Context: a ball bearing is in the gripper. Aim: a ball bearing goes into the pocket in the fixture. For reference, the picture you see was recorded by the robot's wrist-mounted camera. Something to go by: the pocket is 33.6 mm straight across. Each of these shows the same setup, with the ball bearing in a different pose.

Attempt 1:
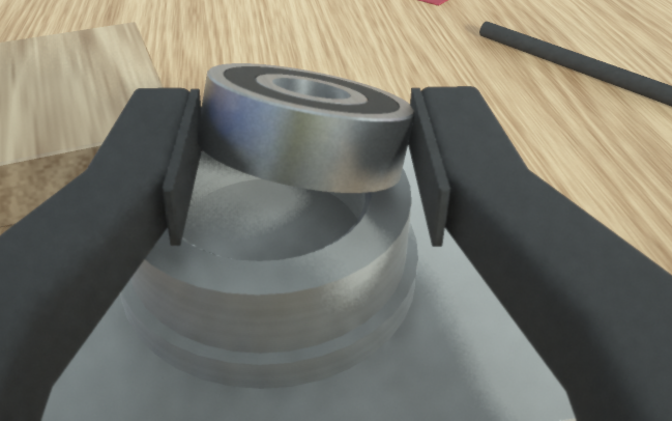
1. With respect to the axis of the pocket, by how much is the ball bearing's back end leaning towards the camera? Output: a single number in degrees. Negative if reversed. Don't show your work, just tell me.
-17.7
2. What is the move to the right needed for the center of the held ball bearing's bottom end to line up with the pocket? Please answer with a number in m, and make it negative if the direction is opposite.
-0.006

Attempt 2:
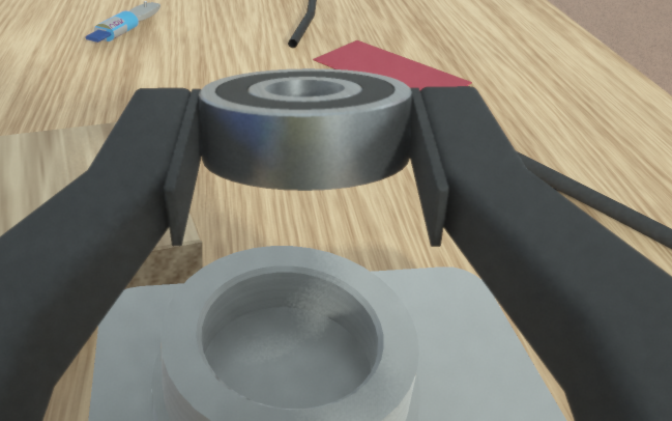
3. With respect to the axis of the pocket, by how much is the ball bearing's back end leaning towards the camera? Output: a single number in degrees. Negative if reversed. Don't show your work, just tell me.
-14.0

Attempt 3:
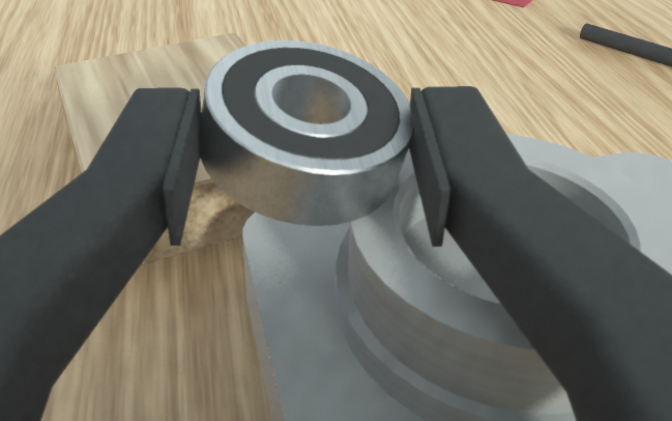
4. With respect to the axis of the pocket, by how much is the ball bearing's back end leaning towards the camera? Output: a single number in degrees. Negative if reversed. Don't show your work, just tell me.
4.4
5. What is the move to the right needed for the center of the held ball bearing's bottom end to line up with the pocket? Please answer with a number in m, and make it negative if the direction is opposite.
0.034

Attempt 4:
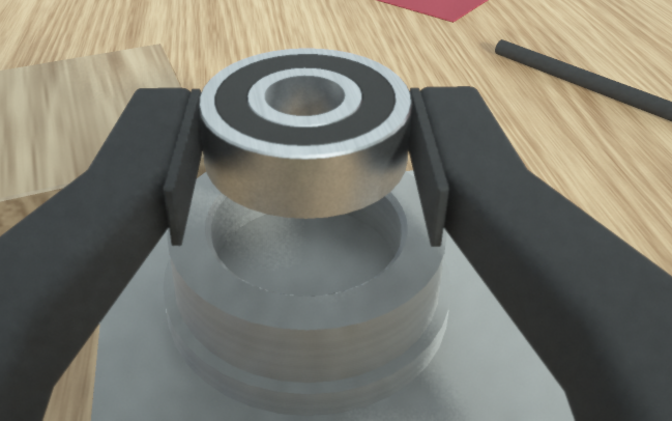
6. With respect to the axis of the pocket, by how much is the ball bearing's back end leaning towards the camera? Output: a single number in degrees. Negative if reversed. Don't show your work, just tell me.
0.2
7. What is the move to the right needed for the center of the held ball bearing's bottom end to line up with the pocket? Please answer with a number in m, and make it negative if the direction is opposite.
0.000

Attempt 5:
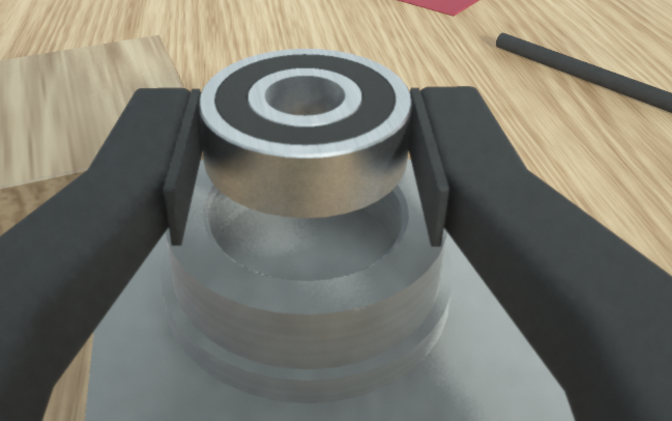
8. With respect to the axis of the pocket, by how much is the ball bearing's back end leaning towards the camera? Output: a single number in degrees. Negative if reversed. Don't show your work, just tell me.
0.0
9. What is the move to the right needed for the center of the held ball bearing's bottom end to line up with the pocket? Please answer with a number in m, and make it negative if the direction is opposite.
0.000
